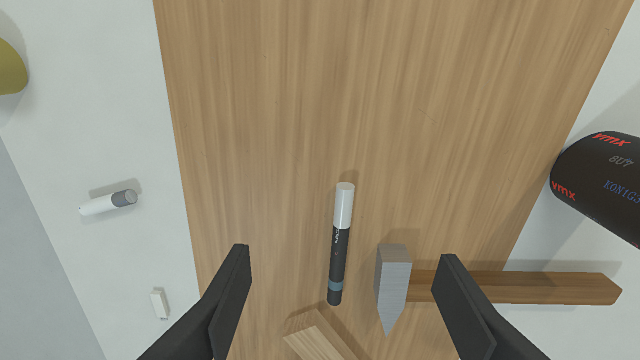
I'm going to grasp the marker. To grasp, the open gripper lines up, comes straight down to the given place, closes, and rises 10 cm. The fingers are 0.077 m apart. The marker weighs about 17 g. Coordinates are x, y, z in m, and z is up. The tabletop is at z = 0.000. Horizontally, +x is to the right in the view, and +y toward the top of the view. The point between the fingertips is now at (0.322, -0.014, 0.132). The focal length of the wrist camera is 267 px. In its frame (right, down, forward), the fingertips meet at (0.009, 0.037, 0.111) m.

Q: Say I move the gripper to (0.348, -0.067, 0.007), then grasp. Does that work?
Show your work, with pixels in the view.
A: Open fingertips: (321, 211) and (404, 215)
Their height above the table: 0.007 m
Way in: clear.
The fingers overlap it by 0.010 m from their tips.
Width at the pads: 0.018 m
Once gripped, the pads press on it head-on.
Weight: about 17 g
Center of mass: (339, 249), 0.041 m horizontally from the middle of where it's gripped
The pads can hold that.
Answer: Yes
